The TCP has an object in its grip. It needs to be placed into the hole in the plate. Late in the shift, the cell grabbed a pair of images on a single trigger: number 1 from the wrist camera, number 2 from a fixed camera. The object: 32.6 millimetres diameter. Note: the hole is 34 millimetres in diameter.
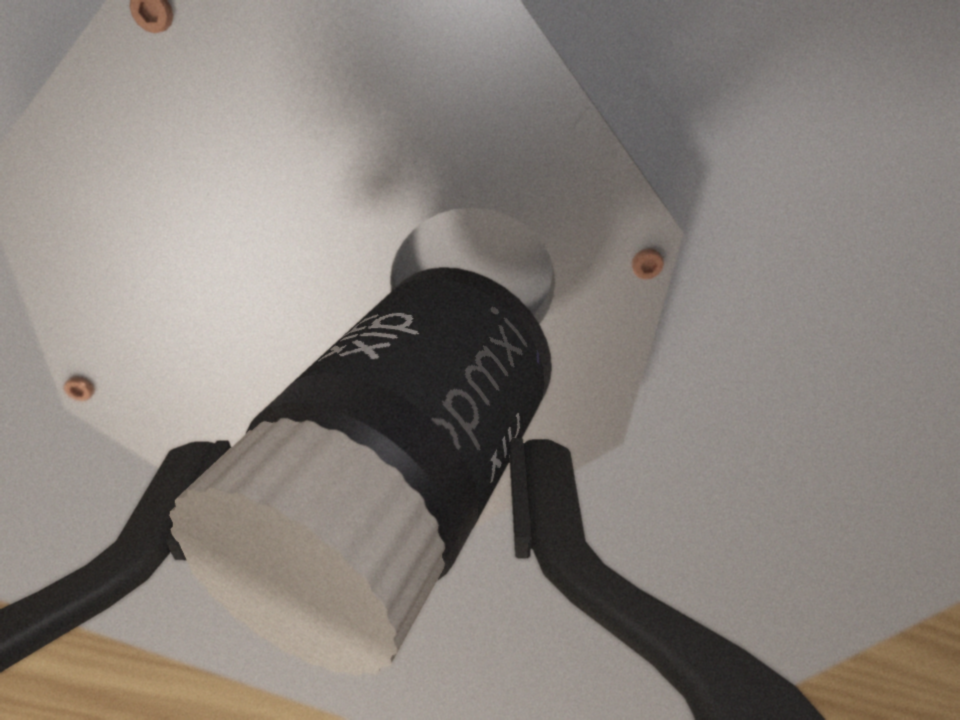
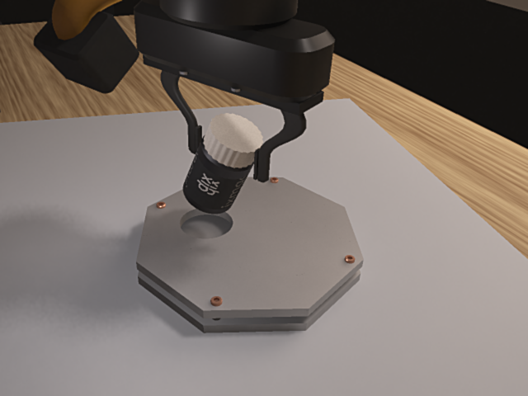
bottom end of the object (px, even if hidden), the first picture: (468, 345)
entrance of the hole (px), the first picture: (472, 286)
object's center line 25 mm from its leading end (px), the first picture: (401, 431)
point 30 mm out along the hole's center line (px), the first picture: (470, 372)
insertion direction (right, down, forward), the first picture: [0.00, -0.57, 0.82]
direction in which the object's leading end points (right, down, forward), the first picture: [0.39, -0.54, 0.75]
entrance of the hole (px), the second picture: (206, 222)
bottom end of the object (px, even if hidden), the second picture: (207, 195)
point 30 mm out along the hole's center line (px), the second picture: (205, 182)
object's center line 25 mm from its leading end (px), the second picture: (220, 168)
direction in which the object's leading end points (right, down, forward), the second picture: [-0.38, 0.63, 0.67]
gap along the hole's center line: 21 mm
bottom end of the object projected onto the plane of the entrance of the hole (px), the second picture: (207, 222)
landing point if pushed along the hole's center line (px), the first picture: (470, 290)
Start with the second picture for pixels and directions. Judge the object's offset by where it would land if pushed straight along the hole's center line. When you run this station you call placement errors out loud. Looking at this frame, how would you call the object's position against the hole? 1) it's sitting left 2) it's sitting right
2
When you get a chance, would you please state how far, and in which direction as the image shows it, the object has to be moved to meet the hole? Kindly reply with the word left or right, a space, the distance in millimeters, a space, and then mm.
left 1 mm
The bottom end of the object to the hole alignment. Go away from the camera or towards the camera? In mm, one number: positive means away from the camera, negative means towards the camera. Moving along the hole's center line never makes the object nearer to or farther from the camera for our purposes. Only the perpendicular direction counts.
0
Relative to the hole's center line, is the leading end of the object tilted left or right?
left
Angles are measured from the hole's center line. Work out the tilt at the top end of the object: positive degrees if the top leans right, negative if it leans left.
+18°
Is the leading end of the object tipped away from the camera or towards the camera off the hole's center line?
away
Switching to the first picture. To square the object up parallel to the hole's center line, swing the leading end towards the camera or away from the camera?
away
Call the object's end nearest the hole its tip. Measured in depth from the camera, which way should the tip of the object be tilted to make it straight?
Away from the camera
